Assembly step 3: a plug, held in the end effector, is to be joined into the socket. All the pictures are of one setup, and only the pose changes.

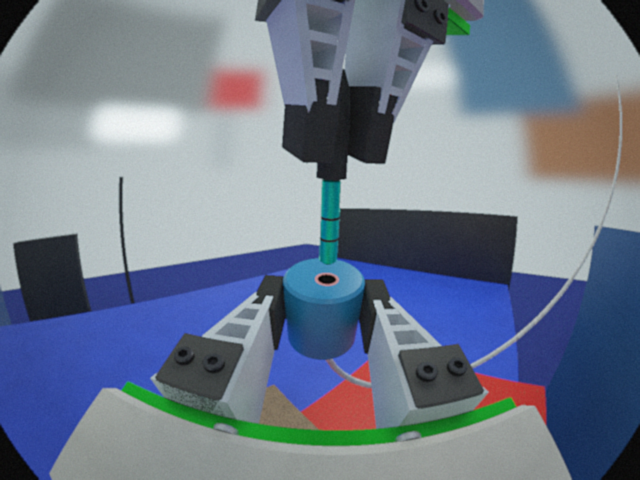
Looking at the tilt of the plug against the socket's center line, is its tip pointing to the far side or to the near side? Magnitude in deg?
0 degrees
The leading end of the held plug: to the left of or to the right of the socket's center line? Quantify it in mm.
0.0 mm
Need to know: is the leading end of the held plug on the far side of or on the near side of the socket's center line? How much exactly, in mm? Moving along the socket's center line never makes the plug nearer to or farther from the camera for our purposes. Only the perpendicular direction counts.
far side, 0.1 mm
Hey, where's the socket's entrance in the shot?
[326, 279]
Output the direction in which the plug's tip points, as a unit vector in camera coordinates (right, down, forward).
[-0.03, 0.92, 0.39]
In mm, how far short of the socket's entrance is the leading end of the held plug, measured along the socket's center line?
7.4 mm

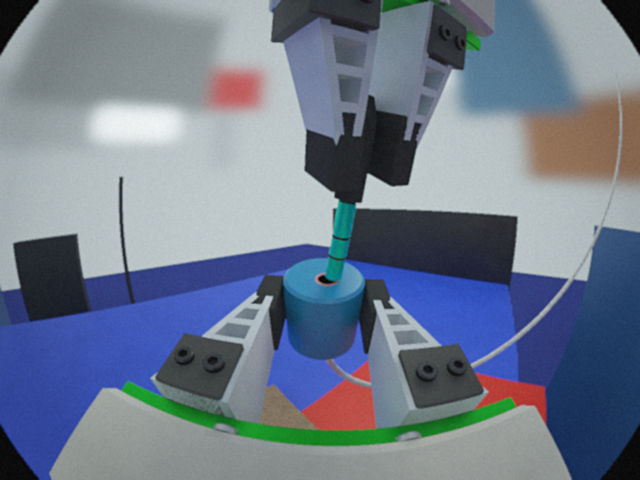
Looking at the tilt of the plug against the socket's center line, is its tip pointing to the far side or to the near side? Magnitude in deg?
near side, 4 degrees
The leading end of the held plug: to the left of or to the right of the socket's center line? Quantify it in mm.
right, 2.2 mm
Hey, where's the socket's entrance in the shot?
[326, 279]
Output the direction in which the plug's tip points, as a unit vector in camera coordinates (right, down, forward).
[-0.15, 0.93, 0.34]
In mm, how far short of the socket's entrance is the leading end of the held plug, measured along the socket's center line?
0.4 mm

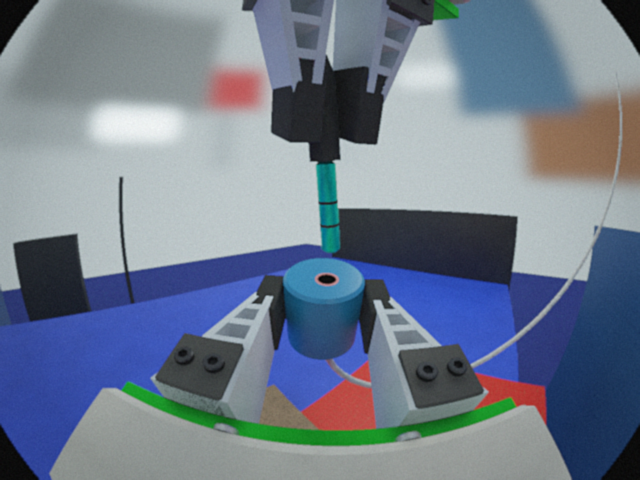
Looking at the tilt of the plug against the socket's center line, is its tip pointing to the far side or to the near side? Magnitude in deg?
near side, 2 degrees
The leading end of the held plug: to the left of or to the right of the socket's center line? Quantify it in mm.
right, 0.9 mm
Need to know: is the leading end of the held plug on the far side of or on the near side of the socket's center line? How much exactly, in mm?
near side, 1.7 mm
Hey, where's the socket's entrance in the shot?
[326, 279]
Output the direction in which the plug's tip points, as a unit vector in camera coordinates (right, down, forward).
[0.07, 0.93, 0.35]
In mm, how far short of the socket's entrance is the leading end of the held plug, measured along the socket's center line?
13.0 mm

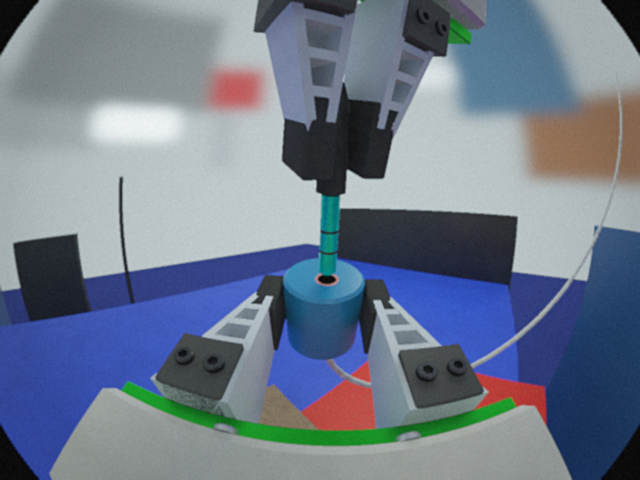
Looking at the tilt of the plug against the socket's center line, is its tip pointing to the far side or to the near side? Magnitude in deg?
0 degrees
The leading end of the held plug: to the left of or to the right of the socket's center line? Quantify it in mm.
0.0 mm
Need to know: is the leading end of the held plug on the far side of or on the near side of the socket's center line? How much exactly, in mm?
0.0 mm
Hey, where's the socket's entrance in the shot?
[326, 279]
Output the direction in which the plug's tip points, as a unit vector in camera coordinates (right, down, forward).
[-0.03, 0.92, 0.39]
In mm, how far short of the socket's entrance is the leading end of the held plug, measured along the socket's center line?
2.8 mm

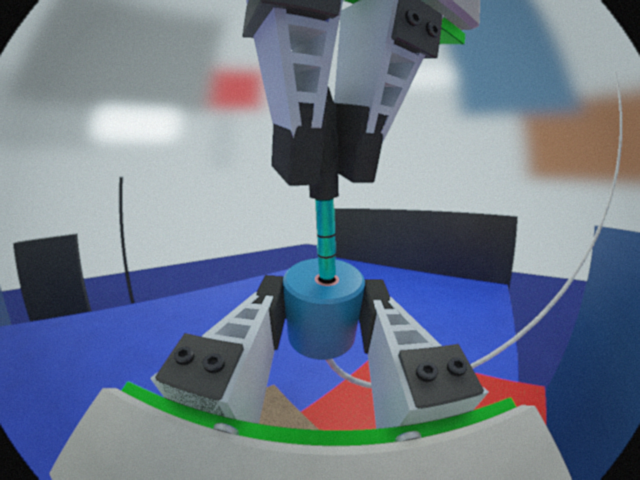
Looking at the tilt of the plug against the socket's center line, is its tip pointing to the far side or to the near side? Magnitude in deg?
0 degrees
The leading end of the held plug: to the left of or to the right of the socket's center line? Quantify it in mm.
right, 0.1 mm
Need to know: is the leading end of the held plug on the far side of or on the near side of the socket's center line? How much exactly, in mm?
near side, 0.2 mm
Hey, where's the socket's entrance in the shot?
[326, 279]
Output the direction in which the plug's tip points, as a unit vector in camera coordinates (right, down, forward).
[0.05, 0.92, 0.38]
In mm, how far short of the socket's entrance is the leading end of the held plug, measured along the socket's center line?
1.4 mm

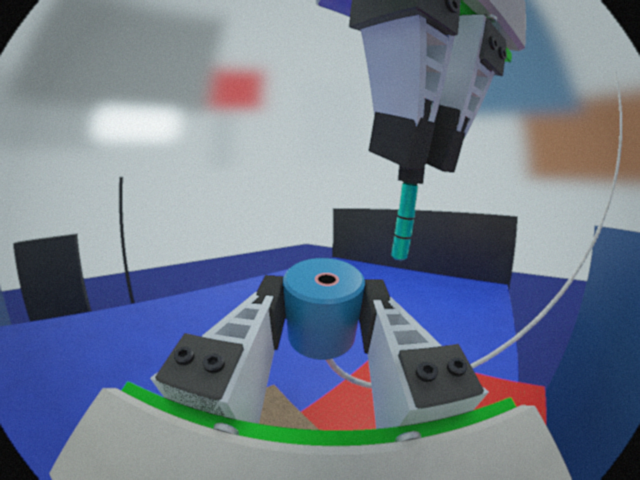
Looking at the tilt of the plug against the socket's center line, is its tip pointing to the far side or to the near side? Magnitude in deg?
near side, 2 degrees
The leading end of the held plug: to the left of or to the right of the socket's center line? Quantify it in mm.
right, 26.6 mm
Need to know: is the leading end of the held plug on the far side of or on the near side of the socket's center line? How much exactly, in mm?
far side, 11.1 mm
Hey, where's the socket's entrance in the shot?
[326, 279]
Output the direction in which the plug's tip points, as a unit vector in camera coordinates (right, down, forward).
[-0.04, 0.93, 0.36]
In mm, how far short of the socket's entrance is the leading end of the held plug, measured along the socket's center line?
7.2 mm

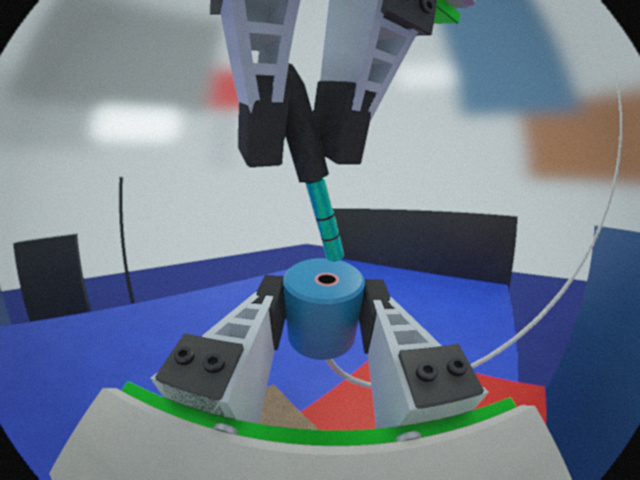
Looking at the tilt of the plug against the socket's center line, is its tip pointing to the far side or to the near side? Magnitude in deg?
far side, 6 degrees
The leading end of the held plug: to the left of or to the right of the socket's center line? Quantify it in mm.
right, 2.8 mm
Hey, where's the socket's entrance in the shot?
[326, 279]
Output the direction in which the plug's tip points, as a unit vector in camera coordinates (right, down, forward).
[0.25, 0.85, 0.46]
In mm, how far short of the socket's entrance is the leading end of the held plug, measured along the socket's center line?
9.0 mm

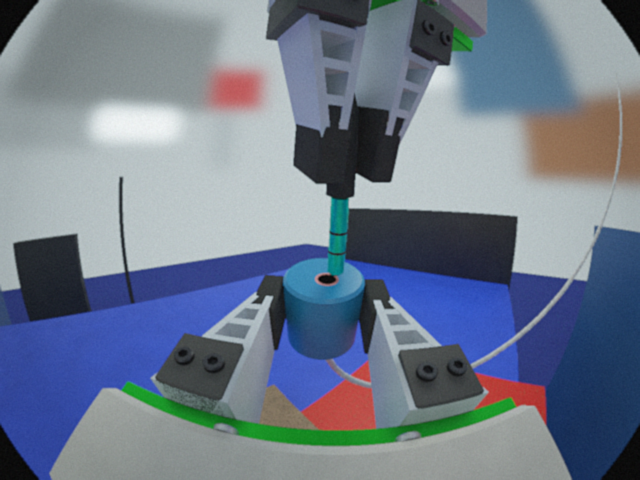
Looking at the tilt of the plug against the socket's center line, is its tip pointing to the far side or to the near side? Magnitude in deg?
near side, 1 degree
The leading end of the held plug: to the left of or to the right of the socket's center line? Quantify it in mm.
right, 3.0 mm
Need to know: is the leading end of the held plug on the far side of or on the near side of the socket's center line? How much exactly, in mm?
far side, 2.7 mm
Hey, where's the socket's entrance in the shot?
[326, 279]
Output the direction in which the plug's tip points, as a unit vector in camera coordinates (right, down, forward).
[-0.03, 0.92, 0.38]
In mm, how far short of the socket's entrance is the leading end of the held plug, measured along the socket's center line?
1.3 mm
